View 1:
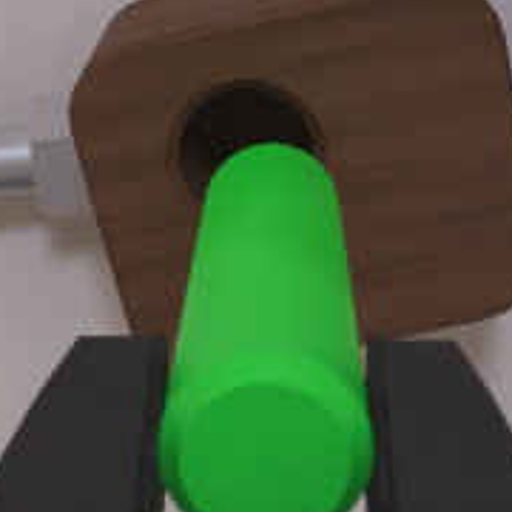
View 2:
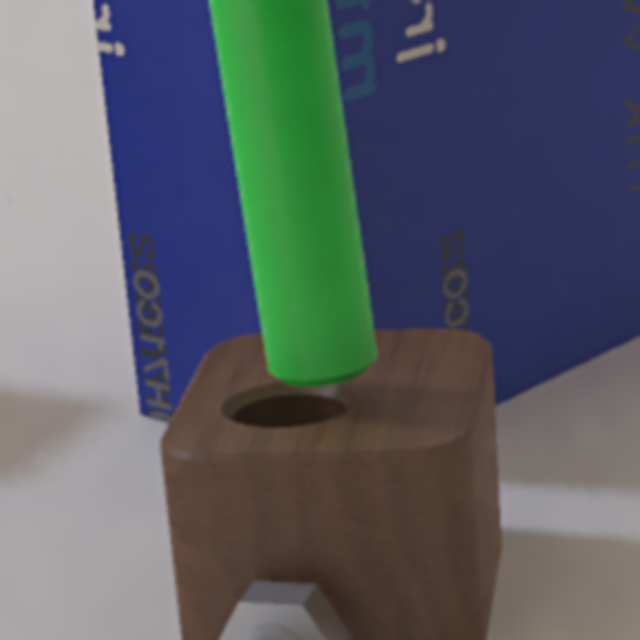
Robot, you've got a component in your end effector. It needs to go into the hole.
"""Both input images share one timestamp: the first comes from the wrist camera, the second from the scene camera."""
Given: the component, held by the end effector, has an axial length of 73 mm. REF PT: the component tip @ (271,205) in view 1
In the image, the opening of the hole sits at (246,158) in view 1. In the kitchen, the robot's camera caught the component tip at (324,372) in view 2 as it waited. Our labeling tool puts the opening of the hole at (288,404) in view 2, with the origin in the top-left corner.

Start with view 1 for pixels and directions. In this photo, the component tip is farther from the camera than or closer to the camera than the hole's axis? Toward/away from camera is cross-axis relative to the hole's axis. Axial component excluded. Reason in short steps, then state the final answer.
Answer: View 1: leading end at (271,205), hole at (246,158)
View 2: leading end at (324,372), hole at (288,404)
Let g be the gap along the axis, d the offset away from view 1's camera, and s the offset to the right in view 1
s ≈ 3.2 mm
In view 1 it looks 5.4 mm out along the axis: 0.29 g + 0.96 d - 0.03 s = 5.4
In view 2 it looks 4.1 mm out along the axis: 0.94 g - 0.15 d + 0.31 s = 4.1
Solving: g = 4.0 mm, d = 4.5 mm
So: farther
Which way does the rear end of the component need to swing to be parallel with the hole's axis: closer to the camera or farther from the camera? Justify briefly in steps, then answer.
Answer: If it were straight, the component would be seen about 18° from end-on
It's seen about 14° from end-on
Its rear end leans 18 - 14 = 4° closer to the camera, so its leading end points farther from the camera
So: farther
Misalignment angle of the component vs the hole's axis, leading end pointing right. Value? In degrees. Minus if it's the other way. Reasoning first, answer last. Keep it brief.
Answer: Leading end at (271,205)
50 mm back along its center line: (268,350)
If it were straight, that would be at (270,386)
The difference has a component of 3.9 px left
At about 11.52 px/mm, that's 3.9 / 11.52 = 0.3 mm
Its rear end leans asin(0.3 / 50) = 0° that way
So: 0
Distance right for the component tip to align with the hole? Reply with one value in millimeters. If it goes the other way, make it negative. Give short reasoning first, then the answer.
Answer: Leading end at (271,205), hole at (246,158)
Gap along the axis ≈ 4.0 mm
Pushed straight in, it lands at (271,195)
Its miss has a component of 27.0 px right
Scale that way ≈ 8.3 px/mm
Offset = 27.0 / 8.3 = 3.3 mm
So: -3.3
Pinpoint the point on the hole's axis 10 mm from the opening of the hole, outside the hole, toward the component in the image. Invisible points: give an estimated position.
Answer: (244,182)
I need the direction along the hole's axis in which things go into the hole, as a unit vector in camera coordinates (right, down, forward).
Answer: [0.01, -0.45, 0.89]
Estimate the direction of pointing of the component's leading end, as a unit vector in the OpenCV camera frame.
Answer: [0.02, -0.39, 0.92]
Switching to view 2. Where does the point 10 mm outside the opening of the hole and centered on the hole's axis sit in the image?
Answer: (282,338)
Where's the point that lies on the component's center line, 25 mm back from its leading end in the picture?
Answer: (299,205)
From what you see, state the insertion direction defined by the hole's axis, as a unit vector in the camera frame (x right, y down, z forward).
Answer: [0.04, 0.92, 0.40]
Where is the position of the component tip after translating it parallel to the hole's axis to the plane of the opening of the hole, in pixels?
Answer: (326,398)
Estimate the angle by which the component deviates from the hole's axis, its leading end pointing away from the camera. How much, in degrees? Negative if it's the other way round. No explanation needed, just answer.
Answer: -1
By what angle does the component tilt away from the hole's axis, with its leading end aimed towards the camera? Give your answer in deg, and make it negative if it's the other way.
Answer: 1
